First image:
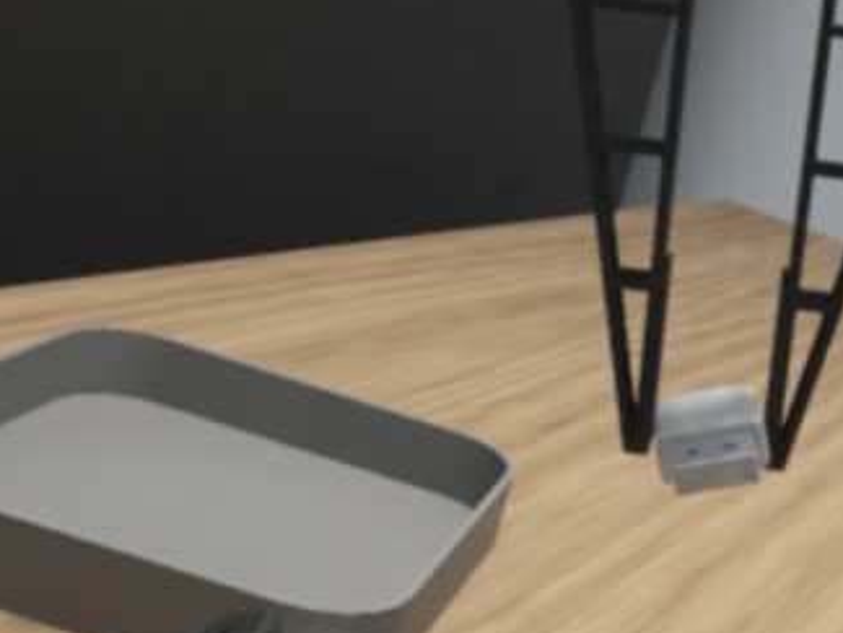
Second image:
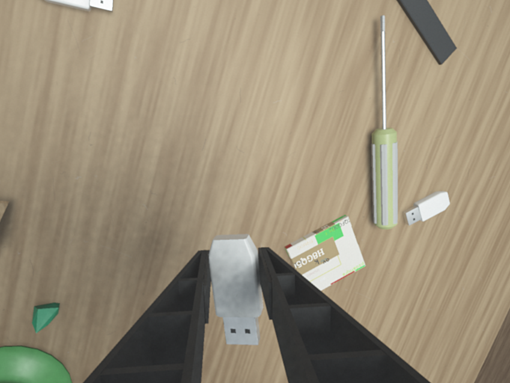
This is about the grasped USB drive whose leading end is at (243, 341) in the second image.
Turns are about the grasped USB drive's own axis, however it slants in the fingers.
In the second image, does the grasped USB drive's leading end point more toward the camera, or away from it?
Away
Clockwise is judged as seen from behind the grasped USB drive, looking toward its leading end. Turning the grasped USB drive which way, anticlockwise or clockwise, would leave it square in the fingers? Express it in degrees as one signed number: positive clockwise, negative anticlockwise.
-15.9
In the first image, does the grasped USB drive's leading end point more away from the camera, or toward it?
Toward
